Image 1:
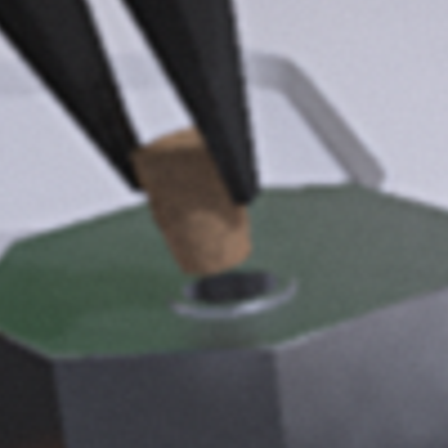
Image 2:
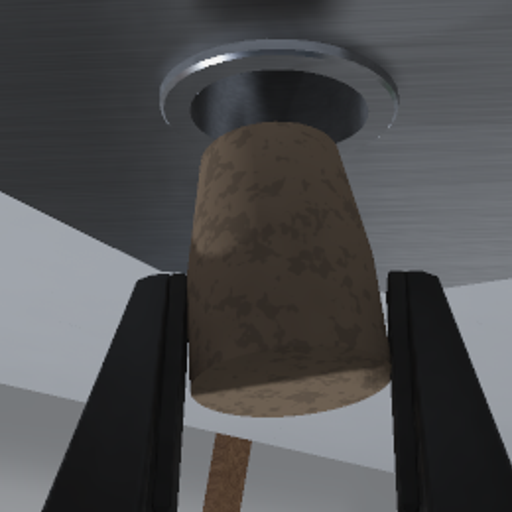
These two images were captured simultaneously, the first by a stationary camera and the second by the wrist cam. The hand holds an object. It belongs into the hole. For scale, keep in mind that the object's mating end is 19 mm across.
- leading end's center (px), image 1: [215, 259]
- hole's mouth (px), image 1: [230, 286]
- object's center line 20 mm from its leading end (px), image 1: [187, 166]
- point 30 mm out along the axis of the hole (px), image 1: [212, 143]
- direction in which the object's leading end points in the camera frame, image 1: [0.27, 0.88, 0.38]
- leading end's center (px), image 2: [270, 161]
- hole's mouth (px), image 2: [279, 114]
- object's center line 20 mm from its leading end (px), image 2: [287, 339]
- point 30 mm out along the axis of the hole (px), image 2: [280, 382]
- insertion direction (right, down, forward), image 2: [-0.01, -0.99, 0.13]
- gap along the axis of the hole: 8 mm
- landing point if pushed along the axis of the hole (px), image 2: [269, 93]
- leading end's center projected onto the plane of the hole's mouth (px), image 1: [220, 294]
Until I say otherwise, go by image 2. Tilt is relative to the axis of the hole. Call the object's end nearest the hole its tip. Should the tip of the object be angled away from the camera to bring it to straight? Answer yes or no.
no
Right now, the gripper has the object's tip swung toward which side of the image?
Left
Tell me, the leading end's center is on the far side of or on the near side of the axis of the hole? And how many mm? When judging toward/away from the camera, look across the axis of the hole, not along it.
near side, 5 mm
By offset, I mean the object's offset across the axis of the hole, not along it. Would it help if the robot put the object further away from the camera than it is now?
Yes
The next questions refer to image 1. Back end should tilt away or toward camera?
away
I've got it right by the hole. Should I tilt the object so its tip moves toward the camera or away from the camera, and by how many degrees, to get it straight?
Tip toward the camera, 2°
